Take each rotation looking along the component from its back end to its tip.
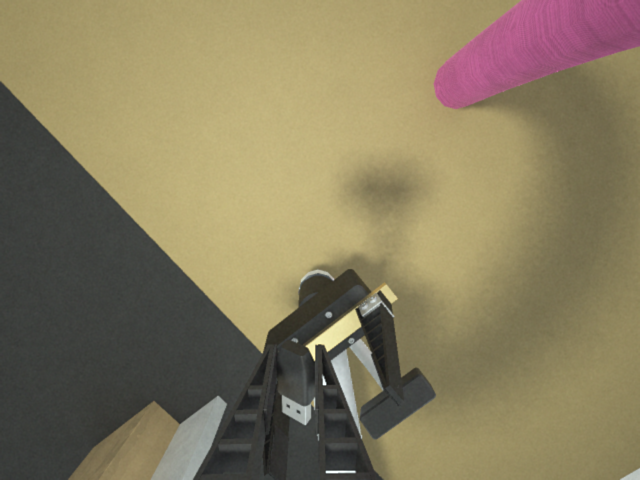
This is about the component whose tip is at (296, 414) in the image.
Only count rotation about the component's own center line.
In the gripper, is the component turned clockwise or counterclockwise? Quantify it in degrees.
clockwise, 31.9°

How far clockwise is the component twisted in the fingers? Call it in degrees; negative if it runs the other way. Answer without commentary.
31.9
